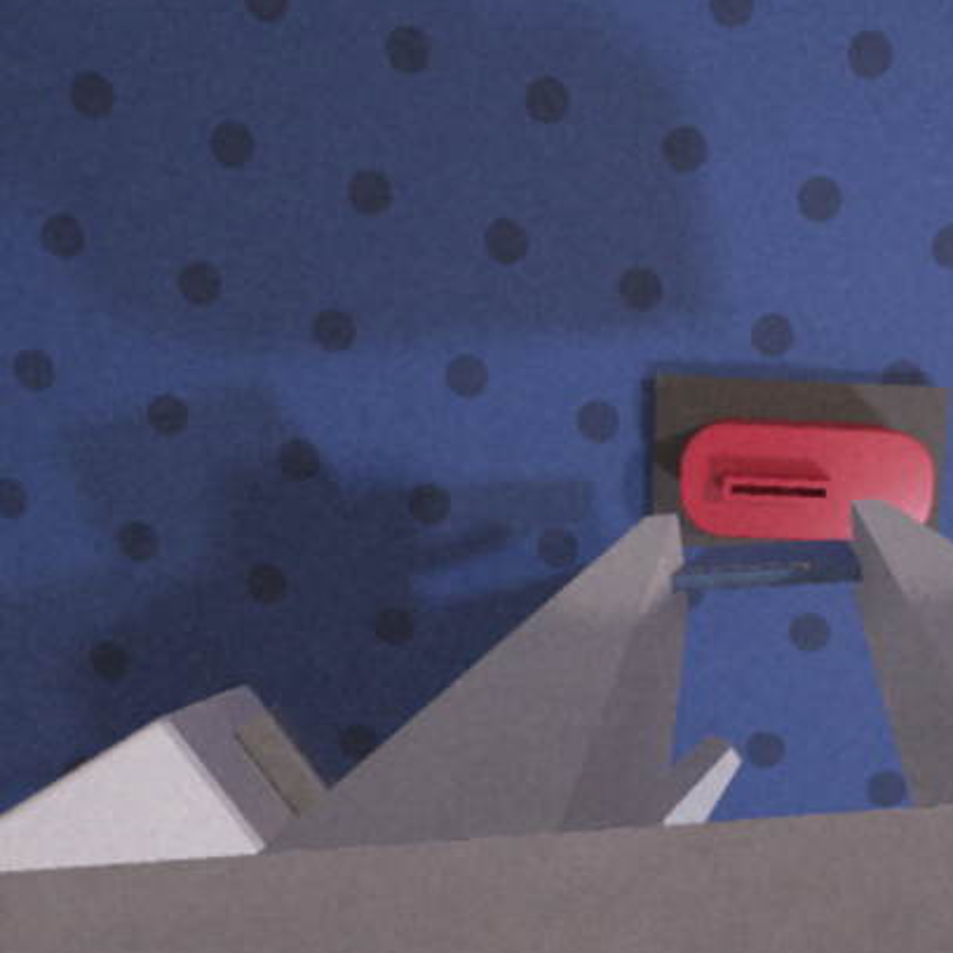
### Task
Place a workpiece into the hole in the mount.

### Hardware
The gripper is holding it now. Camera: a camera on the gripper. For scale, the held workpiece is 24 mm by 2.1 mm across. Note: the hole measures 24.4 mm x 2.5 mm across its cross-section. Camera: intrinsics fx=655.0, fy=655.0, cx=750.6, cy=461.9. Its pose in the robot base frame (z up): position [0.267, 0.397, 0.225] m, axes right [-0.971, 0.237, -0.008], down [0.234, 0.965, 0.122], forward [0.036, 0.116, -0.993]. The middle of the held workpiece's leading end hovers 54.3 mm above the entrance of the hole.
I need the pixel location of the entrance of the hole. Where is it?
[778, 491]
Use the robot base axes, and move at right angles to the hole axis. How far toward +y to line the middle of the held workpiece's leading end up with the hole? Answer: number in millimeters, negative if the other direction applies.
-0.4
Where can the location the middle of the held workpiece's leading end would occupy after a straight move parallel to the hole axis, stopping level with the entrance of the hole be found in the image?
[770, 494]
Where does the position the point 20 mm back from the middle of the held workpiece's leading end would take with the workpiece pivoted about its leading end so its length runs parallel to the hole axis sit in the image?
[781, 584]
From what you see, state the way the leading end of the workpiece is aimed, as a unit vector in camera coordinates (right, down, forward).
[0.09, 0.01, 1.00]
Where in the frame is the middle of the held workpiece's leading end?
[776, 548]
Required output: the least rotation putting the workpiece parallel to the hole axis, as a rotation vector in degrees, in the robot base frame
[-9, -3, 0]
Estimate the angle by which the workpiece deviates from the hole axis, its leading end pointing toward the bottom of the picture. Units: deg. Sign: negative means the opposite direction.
8
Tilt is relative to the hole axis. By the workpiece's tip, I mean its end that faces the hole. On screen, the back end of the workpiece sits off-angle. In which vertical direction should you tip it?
Down
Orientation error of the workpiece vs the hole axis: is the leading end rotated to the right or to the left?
Right
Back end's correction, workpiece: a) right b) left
a
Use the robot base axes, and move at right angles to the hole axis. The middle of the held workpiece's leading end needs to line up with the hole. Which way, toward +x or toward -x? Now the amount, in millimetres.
-x, 2.3 mm
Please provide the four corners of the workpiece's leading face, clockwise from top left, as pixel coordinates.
[707, 546], [846, 538], [847, 550], [708, 559]
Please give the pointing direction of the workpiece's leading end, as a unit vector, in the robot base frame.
[-0.04, 0.15, -0.99]
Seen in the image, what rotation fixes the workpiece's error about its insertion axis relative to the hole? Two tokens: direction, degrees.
clockwise 7
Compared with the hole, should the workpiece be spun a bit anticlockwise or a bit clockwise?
clockwise
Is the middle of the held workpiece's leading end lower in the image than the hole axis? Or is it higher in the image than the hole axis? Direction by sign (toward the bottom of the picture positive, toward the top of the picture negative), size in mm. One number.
1.0
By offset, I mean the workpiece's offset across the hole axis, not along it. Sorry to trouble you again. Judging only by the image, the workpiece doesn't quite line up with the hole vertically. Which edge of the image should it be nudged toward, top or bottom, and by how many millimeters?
Top, 1.0 mm
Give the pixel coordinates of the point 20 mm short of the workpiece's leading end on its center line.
[770, 565]
